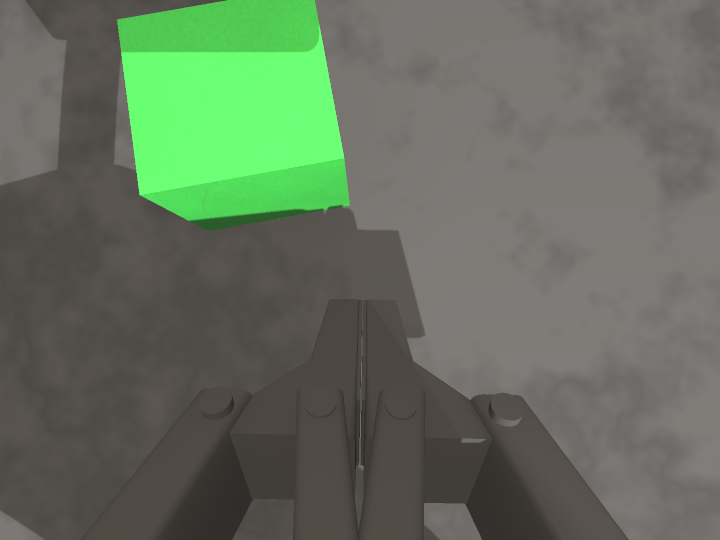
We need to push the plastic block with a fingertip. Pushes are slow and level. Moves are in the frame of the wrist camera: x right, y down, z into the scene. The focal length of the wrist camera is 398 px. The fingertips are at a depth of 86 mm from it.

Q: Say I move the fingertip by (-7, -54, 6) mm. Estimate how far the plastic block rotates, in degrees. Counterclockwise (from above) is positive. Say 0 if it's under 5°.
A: 35
